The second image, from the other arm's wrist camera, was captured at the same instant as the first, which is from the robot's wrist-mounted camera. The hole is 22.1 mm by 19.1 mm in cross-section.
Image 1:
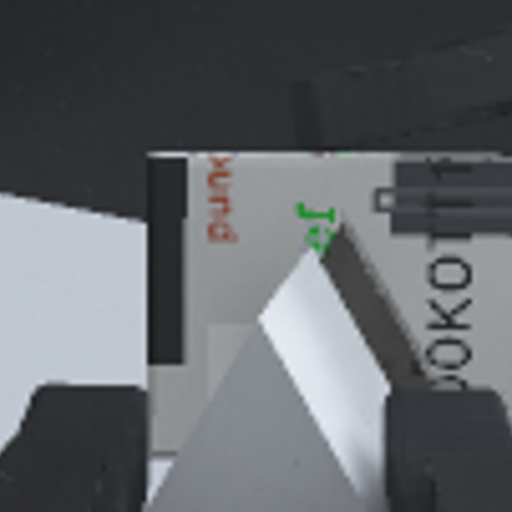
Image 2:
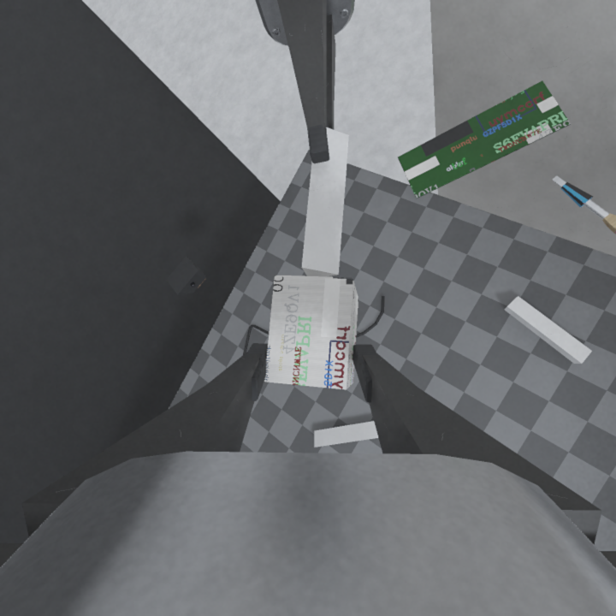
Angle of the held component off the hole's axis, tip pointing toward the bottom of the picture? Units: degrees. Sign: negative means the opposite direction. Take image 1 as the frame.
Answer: -0.1
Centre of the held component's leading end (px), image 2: (316, 274)
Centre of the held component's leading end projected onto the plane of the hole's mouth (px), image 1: (308, 340)

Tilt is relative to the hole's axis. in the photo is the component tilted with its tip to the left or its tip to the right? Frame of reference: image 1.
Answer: right

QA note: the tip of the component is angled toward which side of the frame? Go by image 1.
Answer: Right
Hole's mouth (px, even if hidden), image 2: (314, 286)
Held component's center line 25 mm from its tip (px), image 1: (297, 378)
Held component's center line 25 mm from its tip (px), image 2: (320, 226)

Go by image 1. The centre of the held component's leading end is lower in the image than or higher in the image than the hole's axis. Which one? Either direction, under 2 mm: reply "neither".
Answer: neither
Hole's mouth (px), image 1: (340, 339)
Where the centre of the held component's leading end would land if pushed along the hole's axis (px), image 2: (315, 287)
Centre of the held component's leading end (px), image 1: (309, 348)
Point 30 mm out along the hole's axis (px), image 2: (319, 226)
